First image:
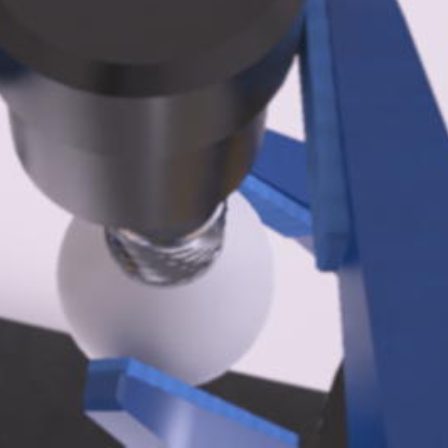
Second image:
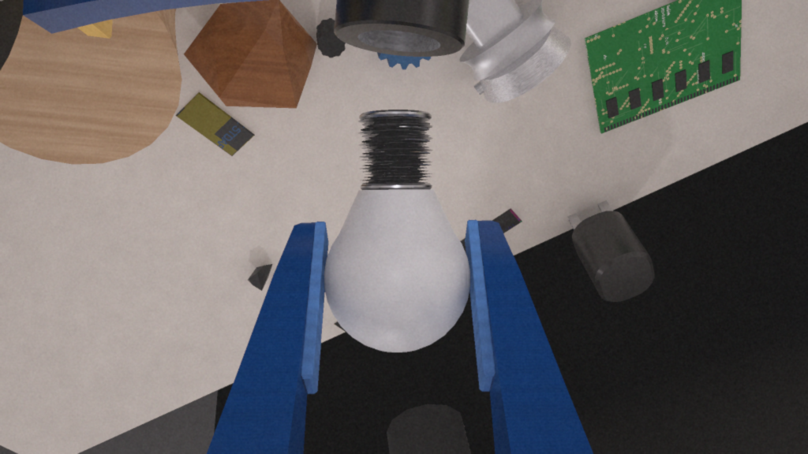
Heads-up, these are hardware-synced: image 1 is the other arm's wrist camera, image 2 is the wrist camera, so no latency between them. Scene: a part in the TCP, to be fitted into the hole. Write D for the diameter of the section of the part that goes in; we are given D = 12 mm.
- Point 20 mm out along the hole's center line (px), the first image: [137, 224]
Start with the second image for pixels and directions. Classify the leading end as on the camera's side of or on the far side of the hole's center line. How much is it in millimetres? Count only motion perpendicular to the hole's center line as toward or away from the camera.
Camera's side, 2.3 mm
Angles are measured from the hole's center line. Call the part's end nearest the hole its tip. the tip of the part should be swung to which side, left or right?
right
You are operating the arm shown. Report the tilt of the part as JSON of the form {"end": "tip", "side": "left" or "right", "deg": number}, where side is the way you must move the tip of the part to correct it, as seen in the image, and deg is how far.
{"end": "tip", "side": "right", "deg": 6}
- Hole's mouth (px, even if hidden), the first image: [137, 116]
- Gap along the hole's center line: 11.9 mm
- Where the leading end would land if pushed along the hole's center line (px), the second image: [402, 38]
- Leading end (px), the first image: [163, 182]
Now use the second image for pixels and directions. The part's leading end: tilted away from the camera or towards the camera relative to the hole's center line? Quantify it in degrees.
0 degrees
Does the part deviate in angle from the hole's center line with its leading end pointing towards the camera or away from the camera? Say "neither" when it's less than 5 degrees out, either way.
neither
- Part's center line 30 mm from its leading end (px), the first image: [165, 285]
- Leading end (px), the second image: [395, 114]
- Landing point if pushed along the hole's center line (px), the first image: [165, 115]
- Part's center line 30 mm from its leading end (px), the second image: [397, 301]
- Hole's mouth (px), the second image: [399, 41]
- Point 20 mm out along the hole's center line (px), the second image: [387, 165]
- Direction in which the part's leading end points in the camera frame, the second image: [-0.01, -1.00, -0.06]
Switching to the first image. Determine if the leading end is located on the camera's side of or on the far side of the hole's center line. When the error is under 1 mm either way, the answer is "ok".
ok
